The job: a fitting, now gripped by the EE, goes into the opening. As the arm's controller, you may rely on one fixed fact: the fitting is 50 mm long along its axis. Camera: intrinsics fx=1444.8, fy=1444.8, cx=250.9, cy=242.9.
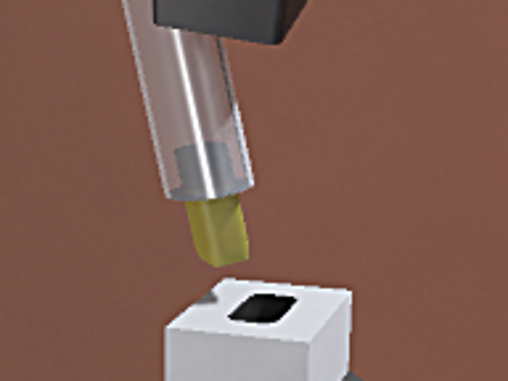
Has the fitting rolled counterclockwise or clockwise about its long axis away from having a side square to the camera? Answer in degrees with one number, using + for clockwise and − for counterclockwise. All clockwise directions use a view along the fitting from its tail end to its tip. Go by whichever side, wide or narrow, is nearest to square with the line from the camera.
-10

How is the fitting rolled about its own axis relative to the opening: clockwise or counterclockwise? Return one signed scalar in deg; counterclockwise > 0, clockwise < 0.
+29

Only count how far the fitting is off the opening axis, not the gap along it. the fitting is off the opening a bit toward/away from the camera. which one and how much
away, 3.3 mm

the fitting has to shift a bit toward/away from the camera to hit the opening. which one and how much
toward, 3.3 mm

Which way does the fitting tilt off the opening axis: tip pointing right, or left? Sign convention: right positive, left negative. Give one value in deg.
+14

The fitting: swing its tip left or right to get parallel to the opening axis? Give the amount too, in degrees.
Left, 14°

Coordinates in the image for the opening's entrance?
[263, 308]

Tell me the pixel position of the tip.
[223, 258]

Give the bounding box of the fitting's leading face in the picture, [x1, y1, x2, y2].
[200, 250, 248, 266]

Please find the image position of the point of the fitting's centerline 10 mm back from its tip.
[193, 118]

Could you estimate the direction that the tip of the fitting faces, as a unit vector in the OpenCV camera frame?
[0.21, 0.97, 0.15]

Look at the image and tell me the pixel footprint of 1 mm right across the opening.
14.7

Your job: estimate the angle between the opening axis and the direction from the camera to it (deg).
75°

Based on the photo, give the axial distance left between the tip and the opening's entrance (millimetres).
2.6 mm

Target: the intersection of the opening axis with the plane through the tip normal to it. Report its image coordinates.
[265, 270]

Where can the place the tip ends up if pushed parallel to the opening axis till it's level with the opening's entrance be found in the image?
[222, 294]
